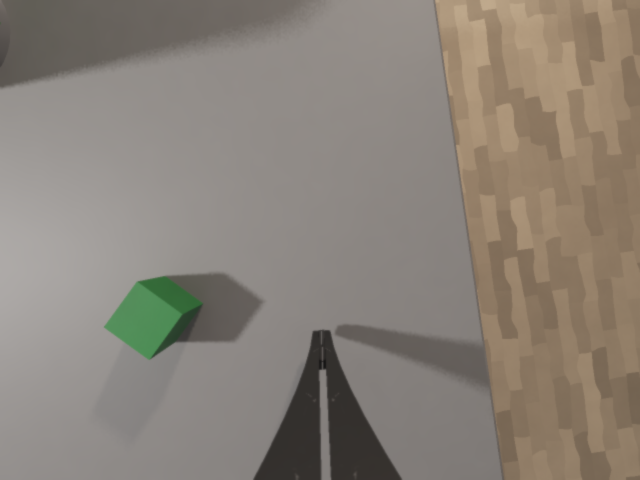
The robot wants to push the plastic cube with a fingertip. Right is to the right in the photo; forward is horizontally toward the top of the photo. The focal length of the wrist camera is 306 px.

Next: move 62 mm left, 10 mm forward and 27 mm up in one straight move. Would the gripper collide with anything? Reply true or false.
false

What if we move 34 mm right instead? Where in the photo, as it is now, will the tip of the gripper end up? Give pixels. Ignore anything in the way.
(393, 334)
